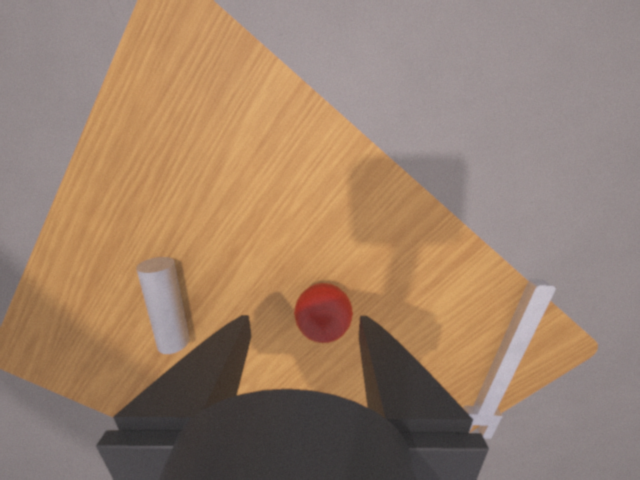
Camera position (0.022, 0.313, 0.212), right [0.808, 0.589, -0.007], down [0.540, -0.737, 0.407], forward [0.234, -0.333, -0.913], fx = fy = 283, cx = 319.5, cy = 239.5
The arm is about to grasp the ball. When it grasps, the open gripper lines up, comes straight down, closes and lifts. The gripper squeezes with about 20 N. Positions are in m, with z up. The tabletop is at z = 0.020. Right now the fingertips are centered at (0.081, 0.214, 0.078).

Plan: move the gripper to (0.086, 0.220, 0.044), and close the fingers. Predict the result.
It slips out as the fingers close.

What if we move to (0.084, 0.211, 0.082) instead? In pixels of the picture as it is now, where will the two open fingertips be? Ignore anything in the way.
(250, 336) and (360, 336)

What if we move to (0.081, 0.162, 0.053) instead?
(222, 346) and (310, 347)
